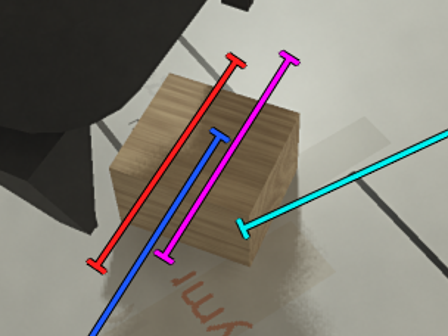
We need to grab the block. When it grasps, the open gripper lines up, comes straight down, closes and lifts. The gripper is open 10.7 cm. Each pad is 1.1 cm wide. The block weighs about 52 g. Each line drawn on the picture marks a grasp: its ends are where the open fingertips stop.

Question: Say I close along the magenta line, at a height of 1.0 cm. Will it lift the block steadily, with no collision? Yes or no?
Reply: Yes
